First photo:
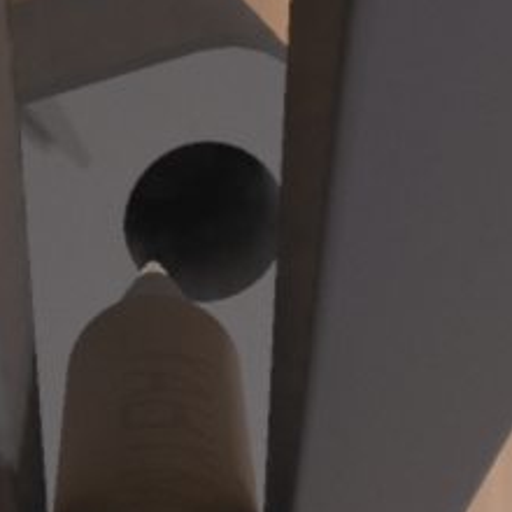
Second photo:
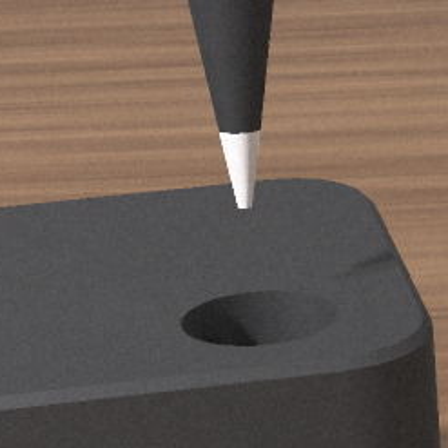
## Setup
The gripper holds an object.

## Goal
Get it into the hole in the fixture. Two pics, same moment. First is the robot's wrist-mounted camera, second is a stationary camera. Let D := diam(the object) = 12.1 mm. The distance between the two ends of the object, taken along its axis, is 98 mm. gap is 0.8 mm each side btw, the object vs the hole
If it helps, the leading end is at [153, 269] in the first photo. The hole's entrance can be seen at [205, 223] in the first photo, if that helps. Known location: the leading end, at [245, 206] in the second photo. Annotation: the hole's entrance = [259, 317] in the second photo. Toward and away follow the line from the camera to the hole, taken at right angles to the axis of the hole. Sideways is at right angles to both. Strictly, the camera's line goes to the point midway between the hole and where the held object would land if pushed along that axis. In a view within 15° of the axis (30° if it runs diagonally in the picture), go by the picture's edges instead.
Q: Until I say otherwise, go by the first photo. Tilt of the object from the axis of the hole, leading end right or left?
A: Right

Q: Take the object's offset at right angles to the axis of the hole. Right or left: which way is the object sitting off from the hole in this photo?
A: left

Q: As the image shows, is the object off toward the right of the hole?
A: No
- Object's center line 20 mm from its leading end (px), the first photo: [153, 346]
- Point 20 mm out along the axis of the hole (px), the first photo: [241, 291]
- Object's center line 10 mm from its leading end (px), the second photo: [237, 93]
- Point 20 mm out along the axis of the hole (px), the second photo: [240, 96]
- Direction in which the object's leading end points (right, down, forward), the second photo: [0.03, 0.96, 0.29]
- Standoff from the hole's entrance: 8.4 mm
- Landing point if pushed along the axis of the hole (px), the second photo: [252, 296]
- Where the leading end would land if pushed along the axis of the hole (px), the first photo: [141, 241]
